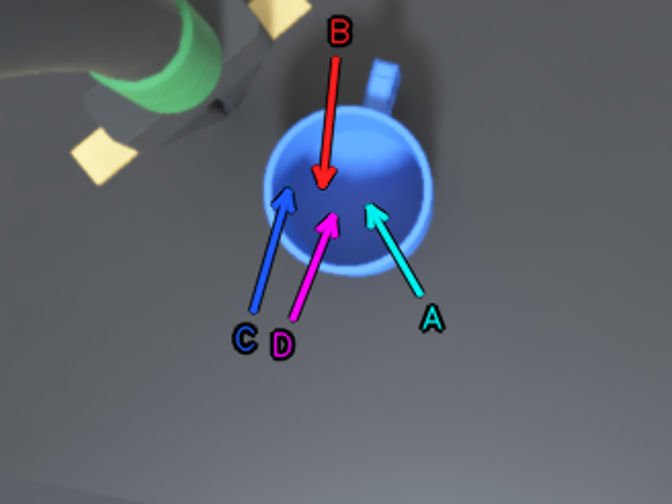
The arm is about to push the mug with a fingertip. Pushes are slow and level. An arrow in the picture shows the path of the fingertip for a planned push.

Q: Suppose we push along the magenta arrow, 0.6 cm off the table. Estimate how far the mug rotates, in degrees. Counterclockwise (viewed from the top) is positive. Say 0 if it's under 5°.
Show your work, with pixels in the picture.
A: The push goes from (293, 318) to (332, 217).
In the picture, it goes mostly up.
The center of mass is at (357, 185). Projected to the push's height, it's at (360, 188).
The push's line passes left of the center of mass.
Pushing up, left of the center of mass, turns it clockwise.
Answer: -12
